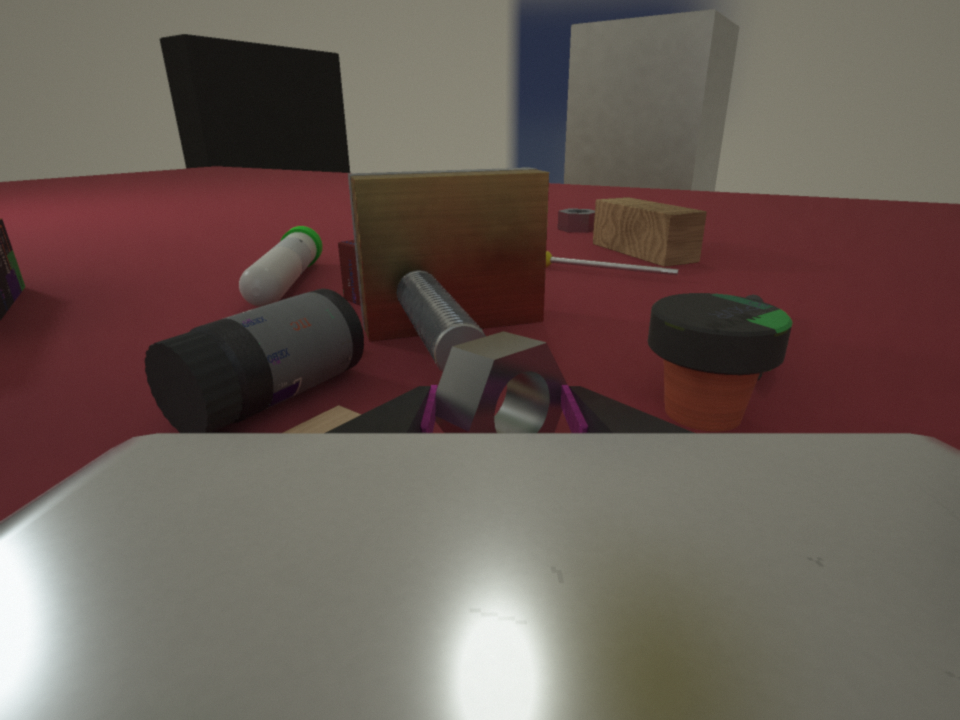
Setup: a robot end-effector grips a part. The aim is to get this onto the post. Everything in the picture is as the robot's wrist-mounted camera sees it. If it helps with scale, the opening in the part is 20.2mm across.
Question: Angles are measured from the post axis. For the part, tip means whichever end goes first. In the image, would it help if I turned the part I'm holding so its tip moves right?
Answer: Yes
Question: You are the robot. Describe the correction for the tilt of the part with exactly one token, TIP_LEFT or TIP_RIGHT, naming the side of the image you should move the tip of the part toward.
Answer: TIP_RIGHT
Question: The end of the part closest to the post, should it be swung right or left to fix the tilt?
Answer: It should be swung right.
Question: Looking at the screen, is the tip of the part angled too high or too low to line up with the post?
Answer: Too low
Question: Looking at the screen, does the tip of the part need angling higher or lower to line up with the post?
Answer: Higher
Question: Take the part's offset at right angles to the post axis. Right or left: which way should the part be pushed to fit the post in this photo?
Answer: It should be pushed to the right.
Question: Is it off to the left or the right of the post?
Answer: left
